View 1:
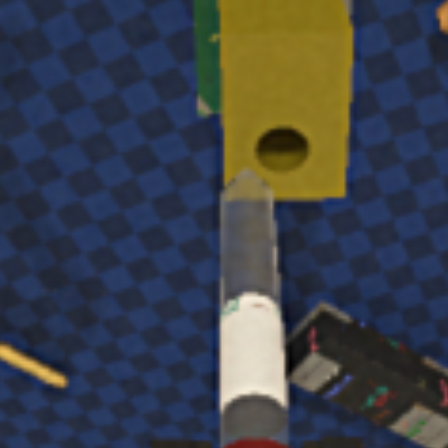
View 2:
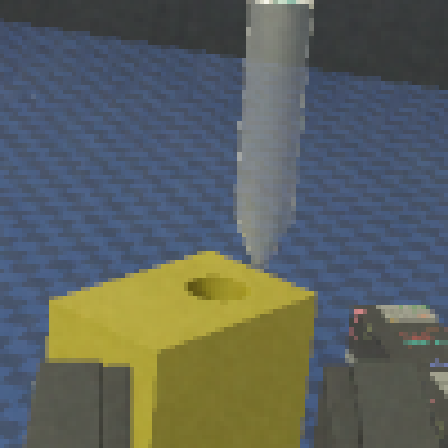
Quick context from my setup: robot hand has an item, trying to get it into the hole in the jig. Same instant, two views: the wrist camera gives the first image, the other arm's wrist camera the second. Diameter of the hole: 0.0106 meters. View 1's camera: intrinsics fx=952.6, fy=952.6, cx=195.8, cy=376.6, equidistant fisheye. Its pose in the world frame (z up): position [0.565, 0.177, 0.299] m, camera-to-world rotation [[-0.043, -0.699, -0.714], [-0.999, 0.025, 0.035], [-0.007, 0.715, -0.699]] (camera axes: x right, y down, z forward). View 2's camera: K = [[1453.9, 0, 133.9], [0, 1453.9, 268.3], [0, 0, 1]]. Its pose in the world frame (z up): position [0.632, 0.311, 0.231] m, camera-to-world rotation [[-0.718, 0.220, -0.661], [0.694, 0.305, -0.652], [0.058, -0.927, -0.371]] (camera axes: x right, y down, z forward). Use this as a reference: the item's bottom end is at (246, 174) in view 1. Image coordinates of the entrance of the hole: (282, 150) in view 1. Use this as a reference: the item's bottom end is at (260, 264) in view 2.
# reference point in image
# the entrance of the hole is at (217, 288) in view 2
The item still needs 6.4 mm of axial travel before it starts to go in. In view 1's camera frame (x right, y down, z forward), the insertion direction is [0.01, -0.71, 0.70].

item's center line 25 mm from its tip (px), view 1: (248, 250)
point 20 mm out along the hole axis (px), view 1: (289, 209)
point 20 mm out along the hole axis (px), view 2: (227, 172)
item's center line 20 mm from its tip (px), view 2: (269, 145)
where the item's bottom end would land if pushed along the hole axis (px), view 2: (256, 300)
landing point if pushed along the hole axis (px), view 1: (245, 156)
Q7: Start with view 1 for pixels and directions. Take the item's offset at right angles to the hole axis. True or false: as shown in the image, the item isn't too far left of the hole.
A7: False
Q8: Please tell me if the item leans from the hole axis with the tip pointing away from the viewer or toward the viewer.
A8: away
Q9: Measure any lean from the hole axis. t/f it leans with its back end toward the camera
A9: true
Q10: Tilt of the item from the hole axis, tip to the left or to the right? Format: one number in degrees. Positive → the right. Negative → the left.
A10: 1
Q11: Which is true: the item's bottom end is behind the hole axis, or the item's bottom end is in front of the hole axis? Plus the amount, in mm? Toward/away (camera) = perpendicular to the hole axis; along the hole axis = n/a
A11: 1 mm behind
